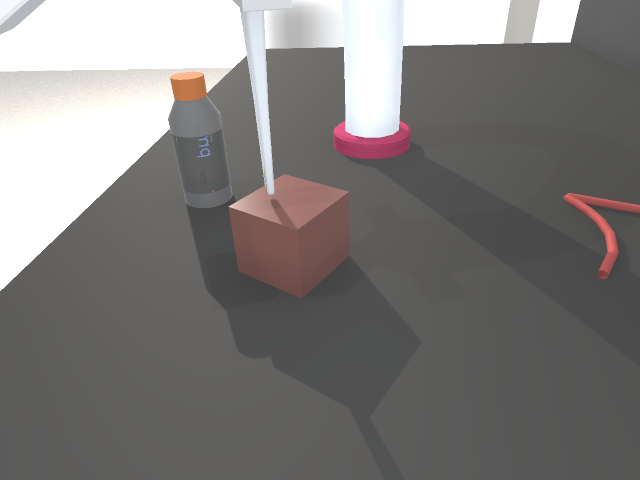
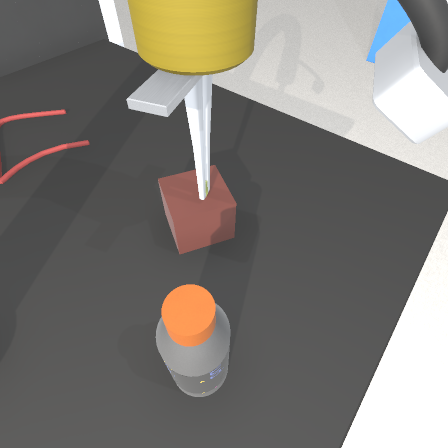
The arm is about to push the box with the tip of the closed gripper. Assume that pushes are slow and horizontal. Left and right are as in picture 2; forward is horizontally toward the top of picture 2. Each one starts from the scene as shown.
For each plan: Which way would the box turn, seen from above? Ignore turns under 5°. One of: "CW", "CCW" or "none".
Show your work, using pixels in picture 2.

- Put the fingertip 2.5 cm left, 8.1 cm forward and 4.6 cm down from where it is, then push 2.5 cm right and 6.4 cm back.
Center of mass: (197, 209)
Path: (188, 173) to (206, 212)
Looking along the push, its line passes 1.1 cm left of the center of mass.
Pushing on the left turns it clockwise.
Answer: CW

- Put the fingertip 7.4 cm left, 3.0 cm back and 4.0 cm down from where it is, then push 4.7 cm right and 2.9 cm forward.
Center of mass: (197, 209)
Path: (130, 244) to (180, 221)
The line of the push goes through the center of mass.
That leaves almost no lever to turn it.
Answer: none
